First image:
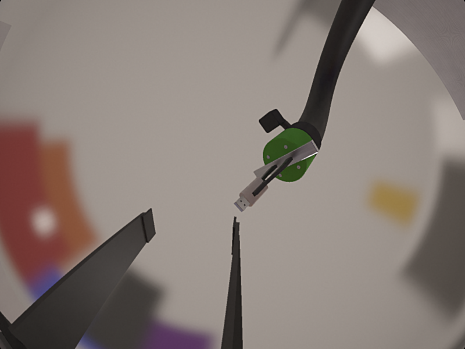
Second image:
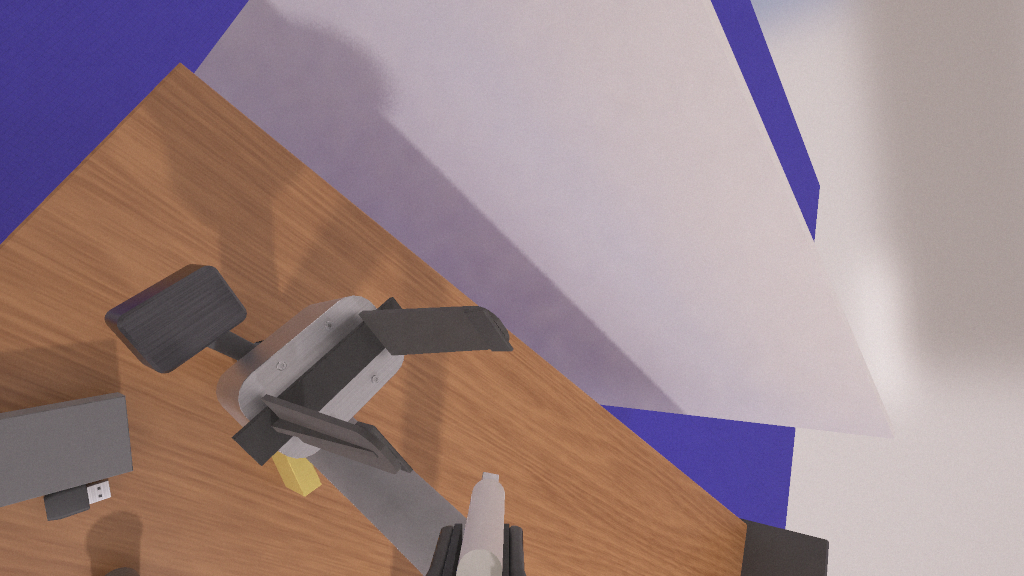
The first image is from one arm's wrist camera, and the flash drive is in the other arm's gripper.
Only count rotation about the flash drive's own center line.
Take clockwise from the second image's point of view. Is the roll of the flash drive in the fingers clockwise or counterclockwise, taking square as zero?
Clockwise
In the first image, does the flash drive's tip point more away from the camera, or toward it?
Toward
